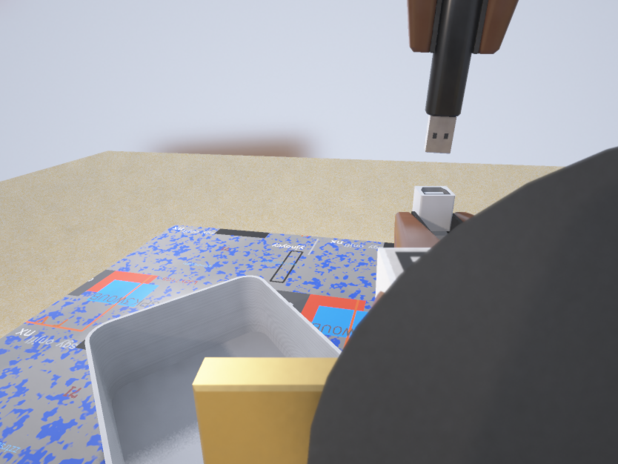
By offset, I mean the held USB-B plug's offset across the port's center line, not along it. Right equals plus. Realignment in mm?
0.9 mm
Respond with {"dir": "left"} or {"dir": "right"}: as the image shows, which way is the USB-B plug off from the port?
{"dir": "left"}
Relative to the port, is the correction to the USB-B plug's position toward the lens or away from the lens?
Toward the lens
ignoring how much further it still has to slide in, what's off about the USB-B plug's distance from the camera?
it's too far
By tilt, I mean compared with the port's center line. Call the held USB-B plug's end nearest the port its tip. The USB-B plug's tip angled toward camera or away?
away
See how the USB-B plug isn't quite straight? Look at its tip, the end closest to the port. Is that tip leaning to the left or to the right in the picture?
Left
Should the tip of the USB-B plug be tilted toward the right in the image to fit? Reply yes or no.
yes
